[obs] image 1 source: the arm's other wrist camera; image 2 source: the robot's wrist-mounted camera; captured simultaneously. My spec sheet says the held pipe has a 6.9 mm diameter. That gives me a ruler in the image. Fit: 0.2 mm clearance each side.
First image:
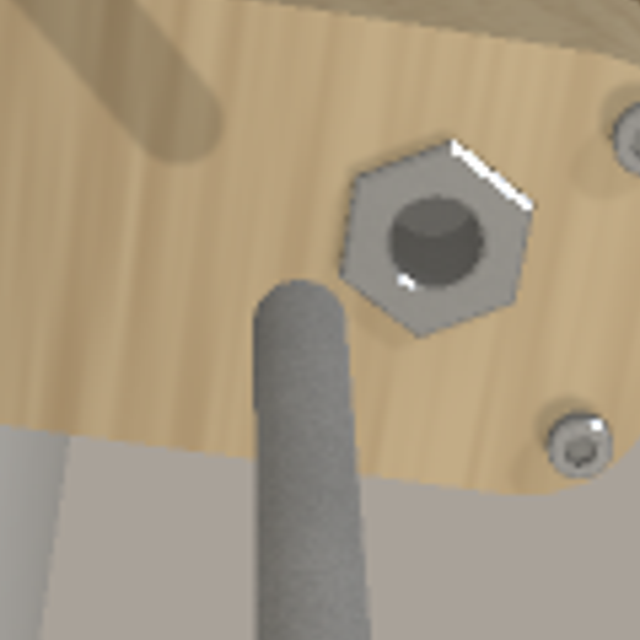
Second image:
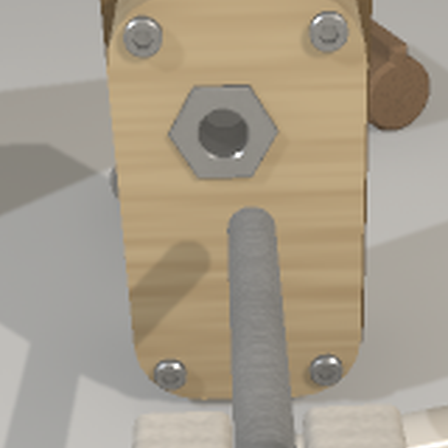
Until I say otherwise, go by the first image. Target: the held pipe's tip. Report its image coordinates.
x=299, y=323
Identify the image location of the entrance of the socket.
x=436, y=244
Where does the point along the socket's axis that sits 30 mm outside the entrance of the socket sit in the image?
x=447, y=417
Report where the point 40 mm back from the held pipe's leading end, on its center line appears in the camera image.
x=312, y=605
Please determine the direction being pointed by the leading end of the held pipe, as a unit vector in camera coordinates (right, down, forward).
[-0.04, -0.60, 0.80]
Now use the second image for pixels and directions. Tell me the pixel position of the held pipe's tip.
x=251, y=229
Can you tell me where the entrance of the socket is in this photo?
x=223, y=135
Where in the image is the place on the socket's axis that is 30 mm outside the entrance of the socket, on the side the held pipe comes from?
x=221, y=236
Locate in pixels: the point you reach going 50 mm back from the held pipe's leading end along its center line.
x=263, y=425
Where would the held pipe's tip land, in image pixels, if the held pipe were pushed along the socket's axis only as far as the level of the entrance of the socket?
x=250, y=197
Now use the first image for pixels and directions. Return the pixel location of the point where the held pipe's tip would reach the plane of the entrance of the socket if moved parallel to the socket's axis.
x=302, y=271
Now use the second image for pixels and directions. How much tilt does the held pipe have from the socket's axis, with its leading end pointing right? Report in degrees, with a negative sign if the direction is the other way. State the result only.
-1
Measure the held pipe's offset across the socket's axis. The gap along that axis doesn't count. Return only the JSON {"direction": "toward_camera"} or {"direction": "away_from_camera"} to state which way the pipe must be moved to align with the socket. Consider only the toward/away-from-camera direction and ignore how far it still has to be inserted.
{"direction": "toward_camera"}
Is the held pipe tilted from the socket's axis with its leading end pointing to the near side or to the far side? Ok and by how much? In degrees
far side, 2 degrees
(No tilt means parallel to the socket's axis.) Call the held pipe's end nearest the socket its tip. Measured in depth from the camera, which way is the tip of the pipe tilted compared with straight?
Away from the camera
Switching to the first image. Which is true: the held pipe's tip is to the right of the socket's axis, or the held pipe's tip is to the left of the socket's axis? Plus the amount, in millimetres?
left, 10.2 mm
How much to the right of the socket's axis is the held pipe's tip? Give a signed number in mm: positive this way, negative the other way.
-10.2
